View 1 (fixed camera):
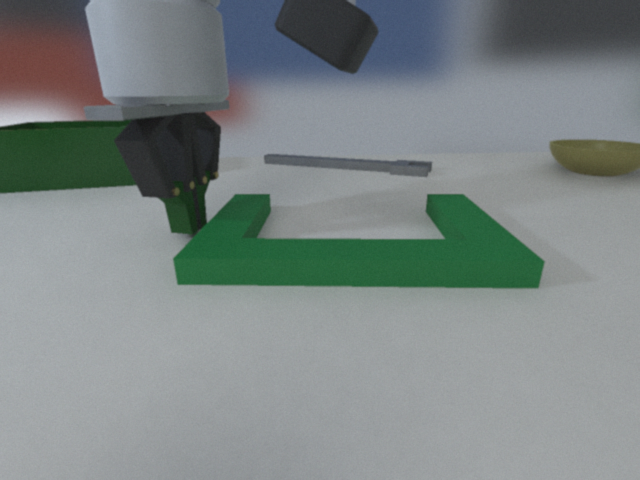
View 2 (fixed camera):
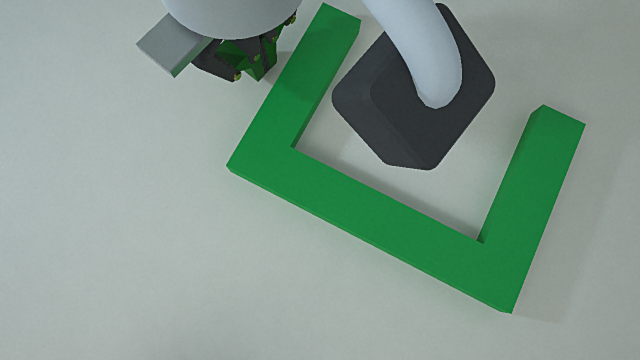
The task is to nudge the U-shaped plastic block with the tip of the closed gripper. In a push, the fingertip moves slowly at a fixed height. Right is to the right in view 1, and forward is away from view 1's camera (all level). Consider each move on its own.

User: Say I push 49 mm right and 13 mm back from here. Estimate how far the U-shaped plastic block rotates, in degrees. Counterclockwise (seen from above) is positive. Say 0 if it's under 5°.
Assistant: 0

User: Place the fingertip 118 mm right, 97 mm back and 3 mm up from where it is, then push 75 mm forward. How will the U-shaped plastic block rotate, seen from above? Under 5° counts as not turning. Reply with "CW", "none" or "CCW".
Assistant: CCW

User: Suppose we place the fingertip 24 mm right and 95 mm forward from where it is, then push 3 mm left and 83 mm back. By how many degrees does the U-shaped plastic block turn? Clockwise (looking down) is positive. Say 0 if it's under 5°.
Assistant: -19
